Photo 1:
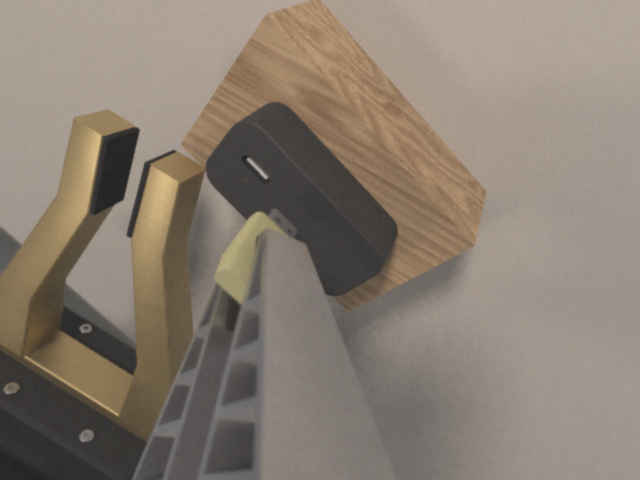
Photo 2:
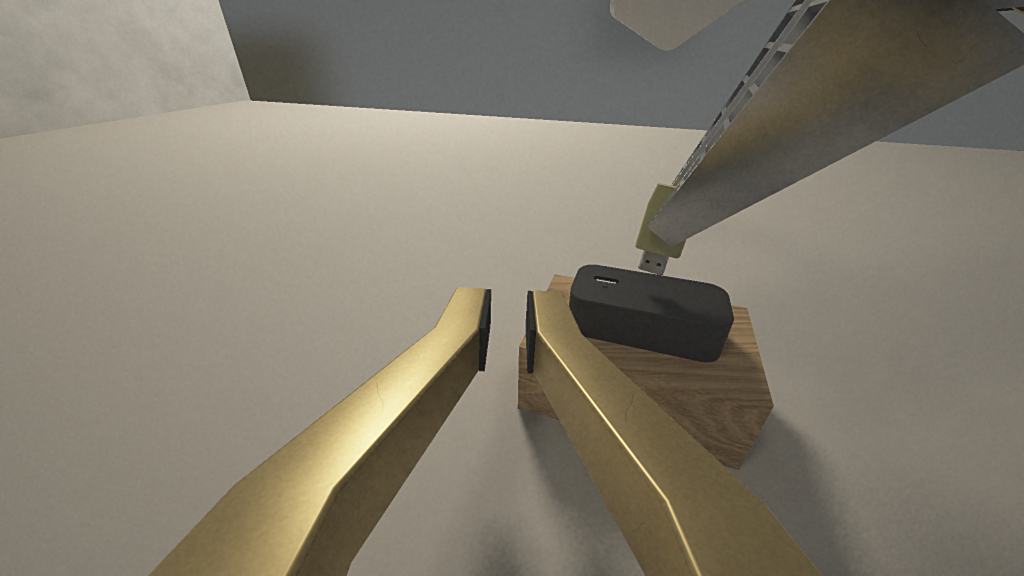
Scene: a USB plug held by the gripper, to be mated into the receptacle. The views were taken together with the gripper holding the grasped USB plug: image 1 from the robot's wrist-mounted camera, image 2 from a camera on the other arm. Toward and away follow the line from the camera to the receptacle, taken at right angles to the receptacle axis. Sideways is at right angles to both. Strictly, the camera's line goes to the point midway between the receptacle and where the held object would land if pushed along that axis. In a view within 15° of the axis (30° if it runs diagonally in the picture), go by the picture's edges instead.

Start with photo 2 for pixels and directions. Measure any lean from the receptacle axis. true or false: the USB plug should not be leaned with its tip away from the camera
false

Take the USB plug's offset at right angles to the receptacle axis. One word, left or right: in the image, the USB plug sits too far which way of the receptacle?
right

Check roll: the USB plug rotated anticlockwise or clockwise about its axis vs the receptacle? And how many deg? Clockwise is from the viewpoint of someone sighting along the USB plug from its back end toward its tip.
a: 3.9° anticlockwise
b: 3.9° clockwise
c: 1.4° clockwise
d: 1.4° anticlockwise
b

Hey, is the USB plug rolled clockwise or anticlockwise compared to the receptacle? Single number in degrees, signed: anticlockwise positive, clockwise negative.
-3.9

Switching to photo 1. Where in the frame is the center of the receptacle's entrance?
(255, 169)

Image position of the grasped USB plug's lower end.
(284, 221)

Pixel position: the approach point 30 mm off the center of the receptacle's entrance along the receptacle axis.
(176, 235)

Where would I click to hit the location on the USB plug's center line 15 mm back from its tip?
(264, 256)

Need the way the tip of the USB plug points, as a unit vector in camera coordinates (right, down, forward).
[0.20, -0.52, 0.83]

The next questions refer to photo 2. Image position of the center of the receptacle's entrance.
(606, 279)

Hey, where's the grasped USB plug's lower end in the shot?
(650, 271)

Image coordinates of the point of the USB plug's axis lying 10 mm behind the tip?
(659, 243)

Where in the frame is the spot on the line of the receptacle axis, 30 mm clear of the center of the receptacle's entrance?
(619, 196)

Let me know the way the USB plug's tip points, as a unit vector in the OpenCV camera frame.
[-0.16, 0.90, 0.41]

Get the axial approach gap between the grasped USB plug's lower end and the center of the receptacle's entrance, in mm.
5.9

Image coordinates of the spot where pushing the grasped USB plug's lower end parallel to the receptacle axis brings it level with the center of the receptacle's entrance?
(646, 286)

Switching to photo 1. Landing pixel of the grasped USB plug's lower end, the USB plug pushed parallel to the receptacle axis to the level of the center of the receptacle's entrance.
(295, 209)
